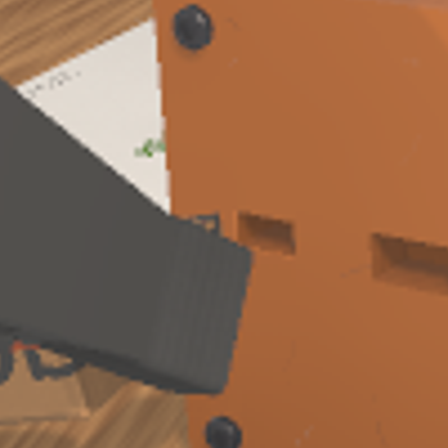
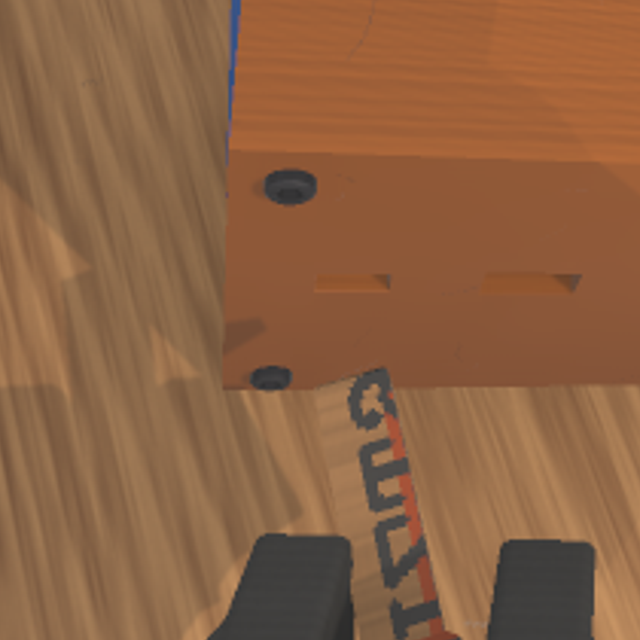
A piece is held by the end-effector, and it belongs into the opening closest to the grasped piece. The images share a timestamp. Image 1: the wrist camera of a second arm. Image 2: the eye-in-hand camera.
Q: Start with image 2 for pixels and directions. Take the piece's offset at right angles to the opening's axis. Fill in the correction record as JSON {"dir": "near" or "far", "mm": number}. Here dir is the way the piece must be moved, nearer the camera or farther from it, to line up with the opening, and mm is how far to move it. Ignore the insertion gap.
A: {"dir": "far", "mm": 5}
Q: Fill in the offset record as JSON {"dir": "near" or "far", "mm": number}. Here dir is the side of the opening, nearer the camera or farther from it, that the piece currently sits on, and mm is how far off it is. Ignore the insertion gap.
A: {"dir": "near", "mm": 5}
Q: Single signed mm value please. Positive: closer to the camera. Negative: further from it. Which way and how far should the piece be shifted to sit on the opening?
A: -5
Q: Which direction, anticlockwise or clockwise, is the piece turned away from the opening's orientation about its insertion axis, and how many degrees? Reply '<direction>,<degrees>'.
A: anticlockwise,12.5
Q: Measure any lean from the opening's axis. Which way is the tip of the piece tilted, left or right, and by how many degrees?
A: Left, 12.2 degrees
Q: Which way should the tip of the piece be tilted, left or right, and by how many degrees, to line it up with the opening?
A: Right, 12.2 degrees
